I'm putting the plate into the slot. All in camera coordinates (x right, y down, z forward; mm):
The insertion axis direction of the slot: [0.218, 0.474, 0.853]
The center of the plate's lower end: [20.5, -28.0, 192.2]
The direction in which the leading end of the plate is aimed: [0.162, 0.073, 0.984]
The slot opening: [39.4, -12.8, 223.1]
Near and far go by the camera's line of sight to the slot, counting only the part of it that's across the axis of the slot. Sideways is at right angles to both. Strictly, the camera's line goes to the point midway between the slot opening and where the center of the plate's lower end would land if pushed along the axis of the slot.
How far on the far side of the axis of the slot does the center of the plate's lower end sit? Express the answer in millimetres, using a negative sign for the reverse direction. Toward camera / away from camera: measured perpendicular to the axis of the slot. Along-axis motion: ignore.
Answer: -1.0
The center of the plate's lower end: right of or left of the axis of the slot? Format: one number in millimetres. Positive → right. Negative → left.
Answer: -11.0
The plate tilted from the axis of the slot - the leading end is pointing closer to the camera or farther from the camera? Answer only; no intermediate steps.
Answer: Farther
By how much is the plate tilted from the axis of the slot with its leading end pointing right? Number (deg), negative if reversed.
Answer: -1
